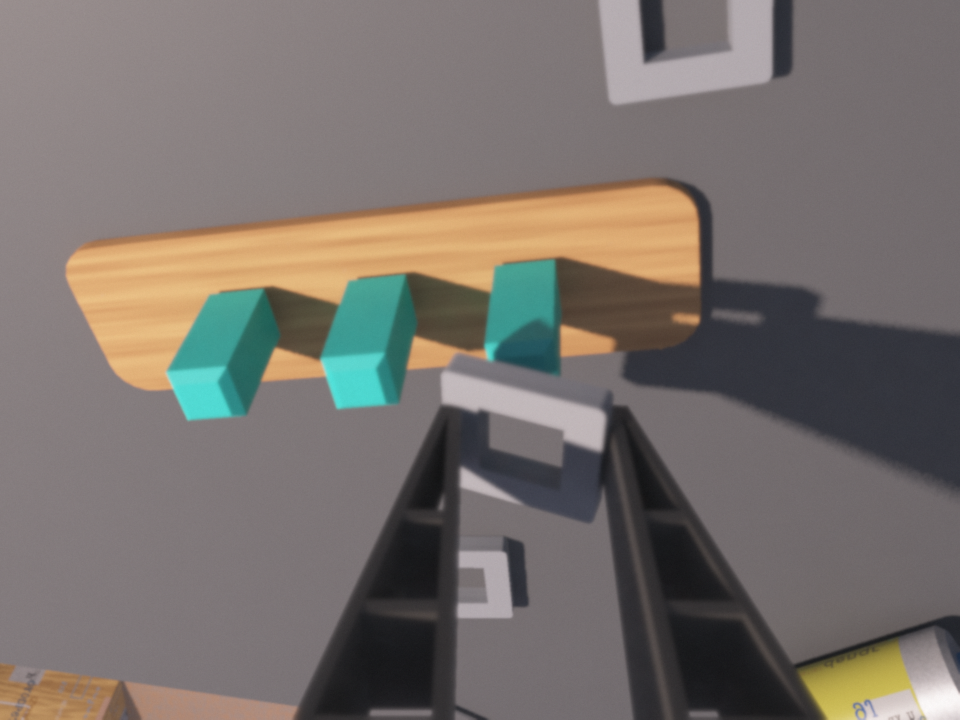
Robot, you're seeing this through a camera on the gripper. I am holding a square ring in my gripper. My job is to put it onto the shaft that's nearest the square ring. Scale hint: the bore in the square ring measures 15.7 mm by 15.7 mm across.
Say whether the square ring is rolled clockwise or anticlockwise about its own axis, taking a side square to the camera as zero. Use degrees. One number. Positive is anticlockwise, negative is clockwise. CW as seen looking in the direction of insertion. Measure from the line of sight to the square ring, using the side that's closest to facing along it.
16
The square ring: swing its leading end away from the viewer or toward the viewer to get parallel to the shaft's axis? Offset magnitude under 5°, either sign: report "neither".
neither
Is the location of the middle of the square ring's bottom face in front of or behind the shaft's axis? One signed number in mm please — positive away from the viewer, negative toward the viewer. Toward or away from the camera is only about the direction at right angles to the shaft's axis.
4.3
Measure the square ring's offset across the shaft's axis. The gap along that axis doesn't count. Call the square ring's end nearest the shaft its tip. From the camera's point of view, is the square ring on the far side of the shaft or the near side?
The far side
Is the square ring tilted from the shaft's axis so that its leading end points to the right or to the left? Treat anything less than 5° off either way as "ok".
right
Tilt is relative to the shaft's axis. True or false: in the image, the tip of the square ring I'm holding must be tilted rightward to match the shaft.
False
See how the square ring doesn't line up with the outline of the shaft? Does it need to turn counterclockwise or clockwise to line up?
counterclockwise
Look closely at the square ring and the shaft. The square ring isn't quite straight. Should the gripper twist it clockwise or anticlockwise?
anticlockwise
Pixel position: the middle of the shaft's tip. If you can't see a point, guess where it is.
(522, 374)
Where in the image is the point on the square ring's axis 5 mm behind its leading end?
(520, 447)
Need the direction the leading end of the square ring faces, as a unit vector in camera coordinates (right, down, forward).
[0.36, -0.62, 0.70]
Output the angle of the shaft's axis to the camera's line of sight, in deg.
39°
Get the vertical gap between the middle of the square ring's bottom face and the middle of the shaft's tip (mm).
10.2 mm
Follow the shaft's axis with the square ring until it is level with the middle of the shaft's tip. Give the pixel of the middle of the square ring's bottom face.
(531, 392)
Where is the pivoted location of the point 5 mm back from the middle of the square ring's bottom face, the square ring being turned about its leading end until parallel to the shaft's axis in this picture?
(529, 447)
